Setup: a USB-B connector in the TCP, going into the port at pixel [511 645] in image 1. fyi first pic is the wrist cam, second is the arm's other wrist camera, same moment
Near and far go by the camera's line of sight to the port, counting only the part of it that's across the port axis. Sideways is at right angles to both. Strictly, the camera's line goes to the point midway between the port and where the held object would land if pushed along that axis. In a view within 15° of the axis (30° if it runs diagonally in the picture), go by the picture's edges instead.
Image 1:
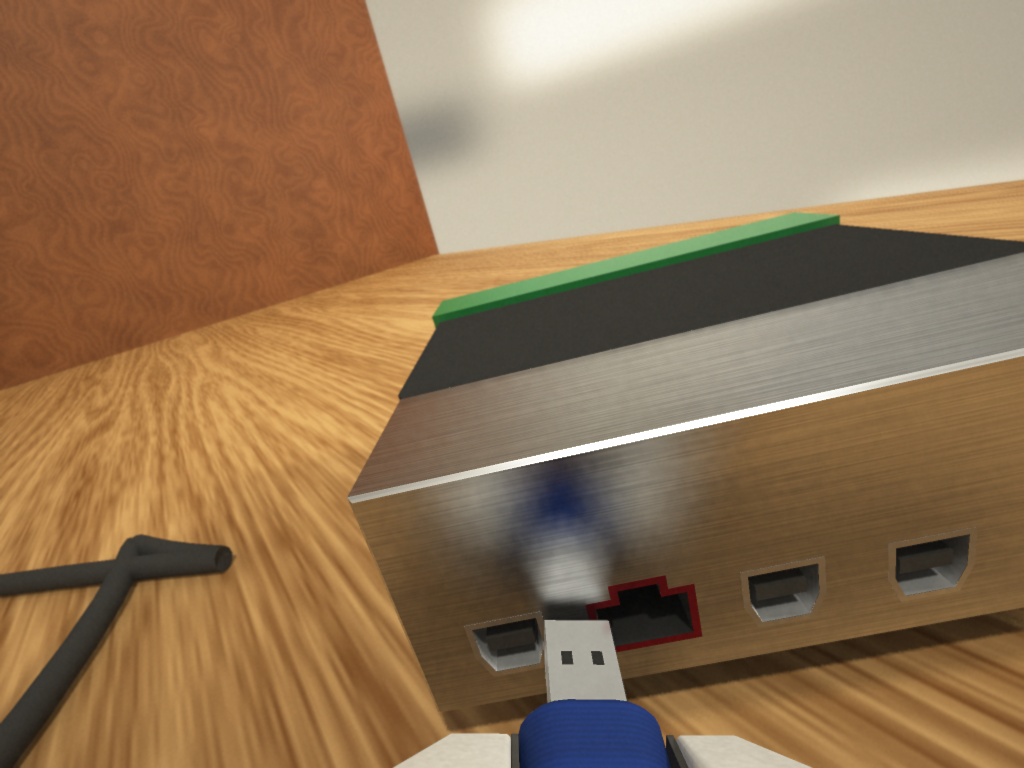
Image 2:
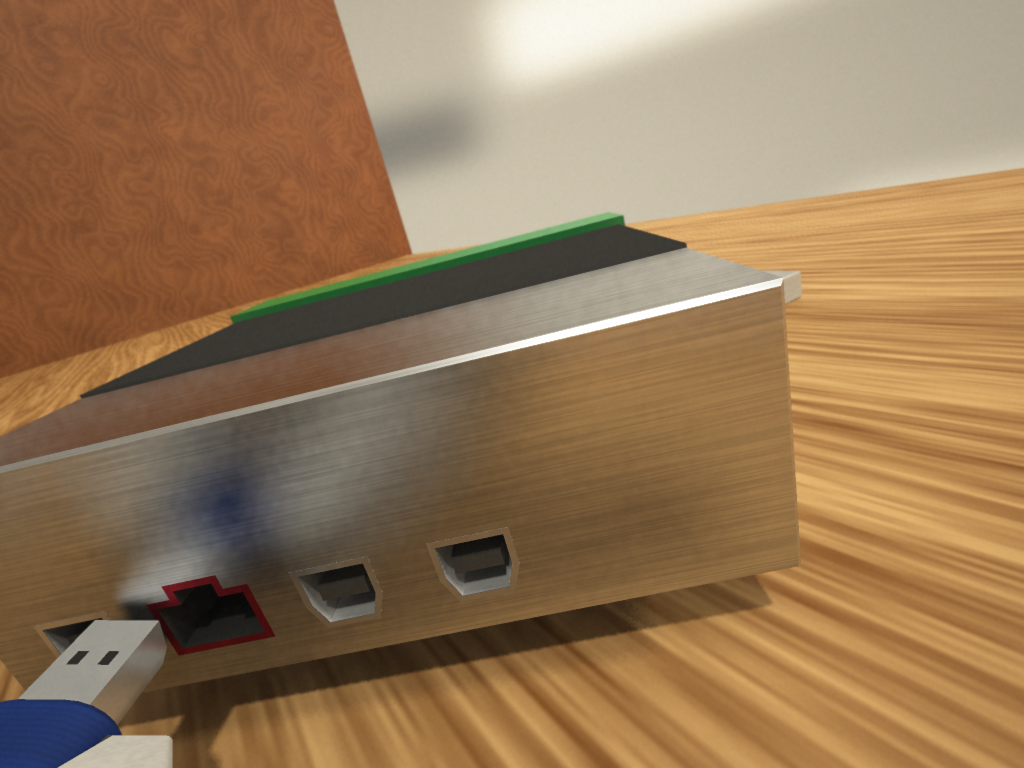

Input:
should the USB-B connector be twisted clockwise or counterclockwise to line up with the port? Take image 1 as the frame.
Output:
counterclockwise

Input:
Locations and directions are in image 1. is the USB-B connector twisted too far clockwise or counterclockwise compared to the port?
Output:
clockwise

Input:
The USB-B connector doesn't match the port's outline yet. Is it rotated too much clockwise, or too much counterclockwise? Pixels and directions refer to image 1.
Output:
It's rotated too much clockwise.

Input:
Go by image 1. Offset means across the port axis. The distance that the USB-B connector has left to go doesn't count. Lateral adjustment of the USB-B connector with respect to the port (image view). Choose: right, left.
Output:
Left

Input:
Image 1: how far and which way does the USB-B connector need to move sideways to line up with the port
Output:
8.3 mm left

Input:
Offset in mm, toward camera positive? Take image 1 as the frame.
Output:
2.1 mm
